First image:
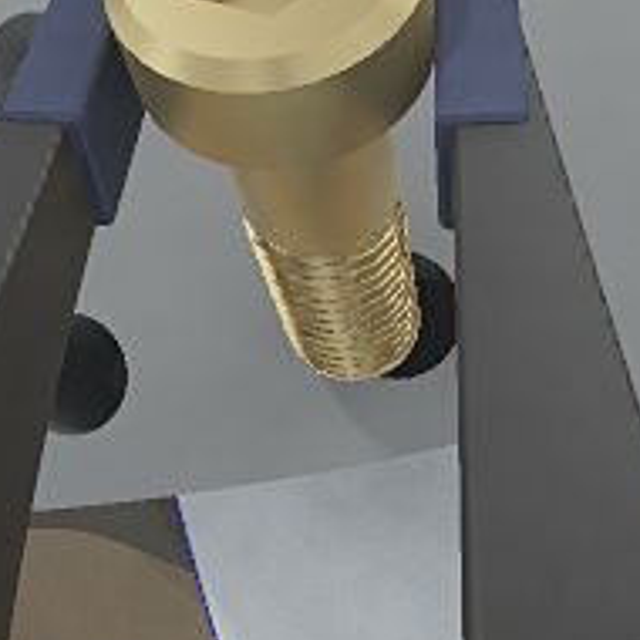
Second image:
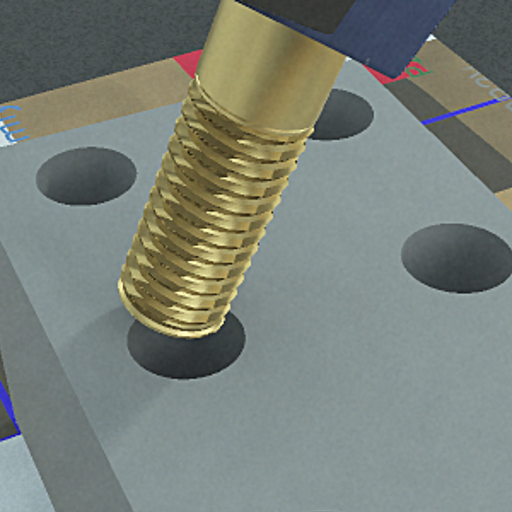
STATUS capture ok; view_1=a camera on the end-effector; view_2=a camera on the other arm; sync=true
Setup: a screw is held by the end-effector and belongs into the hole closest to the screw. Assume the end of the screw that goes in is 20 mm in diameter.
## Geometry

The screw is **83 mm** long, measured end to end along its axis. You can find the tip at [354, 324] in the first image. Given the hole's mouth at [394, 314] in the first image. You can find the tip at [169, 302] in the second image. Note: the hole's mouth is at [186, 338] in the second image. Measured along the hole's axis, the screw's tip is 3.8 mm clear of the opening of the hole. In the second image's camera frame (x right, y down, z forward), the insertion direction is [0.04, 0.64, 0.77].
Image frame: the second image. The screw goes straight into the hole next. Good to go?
No. Swing the screw's back end 21 deg left, pivoting on its tip. Move the screw 2 mm right and 5 mm to the near side. Then push it straight in.
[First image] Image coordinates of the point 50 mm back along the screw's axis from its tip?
[308, 144]
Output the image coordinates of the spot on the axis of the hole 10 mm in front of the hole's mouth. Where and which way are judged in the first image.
[386, 309]
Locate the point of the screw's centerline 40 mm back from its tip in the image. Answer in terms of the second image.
[255, 98]
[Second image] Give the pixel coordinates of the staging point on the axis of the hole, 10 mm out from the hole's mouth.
[184, 292]
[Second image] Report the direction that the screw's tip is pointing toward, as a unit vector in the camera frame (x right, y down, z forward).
[-0.32, 0.63, 0.71]
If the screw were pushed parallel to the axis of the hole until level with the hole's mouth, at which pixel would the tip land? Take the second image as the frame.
[170, 318]
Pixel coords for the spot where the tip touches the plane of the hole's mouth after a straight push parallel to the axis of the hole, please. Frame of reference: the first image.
[358, 325]
